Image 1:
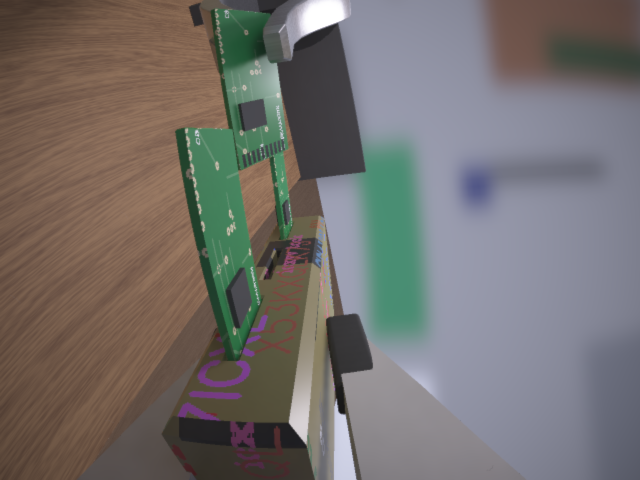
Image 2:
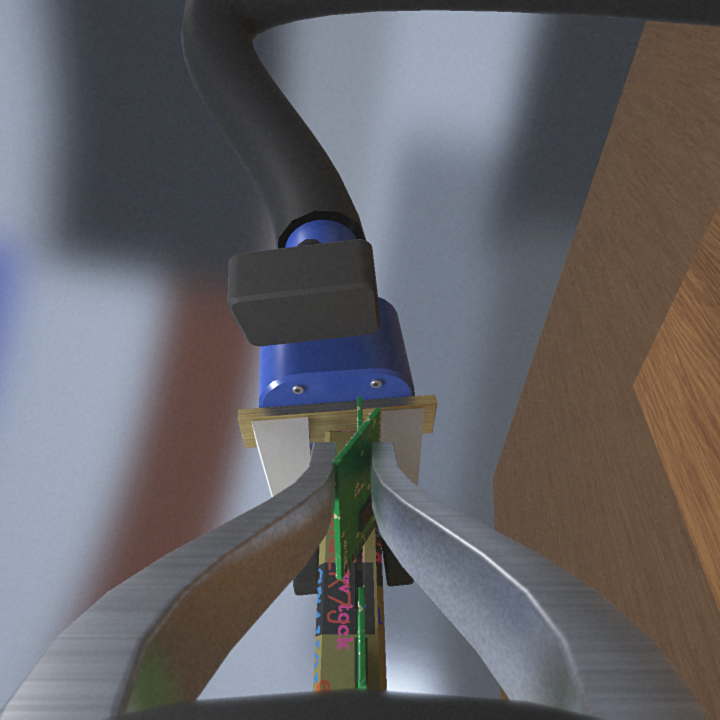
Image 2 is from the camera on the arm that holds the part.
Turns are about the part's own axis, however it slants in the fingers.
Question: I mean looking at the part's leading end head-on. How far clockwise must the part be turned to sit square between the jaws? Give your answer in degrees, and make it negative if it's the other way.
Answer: 28
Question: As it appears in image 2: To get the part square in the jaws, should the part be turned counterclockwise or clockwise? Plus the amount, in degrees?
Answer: 28° counterclockwise
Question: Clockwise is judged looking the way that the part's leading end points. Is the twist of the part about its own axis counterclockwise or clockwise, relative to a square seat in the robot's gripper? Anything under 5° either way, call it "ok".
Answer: Clockwise
